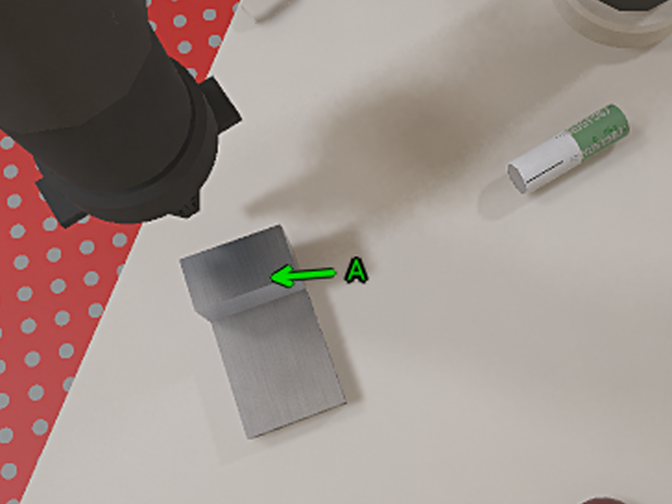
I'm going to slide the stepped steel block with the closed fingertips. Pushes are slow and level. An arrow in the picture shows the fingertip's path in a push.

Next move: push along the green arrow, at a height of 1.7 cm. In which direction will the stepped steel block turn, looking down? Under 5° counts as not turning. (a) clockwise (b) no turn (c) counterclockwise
c
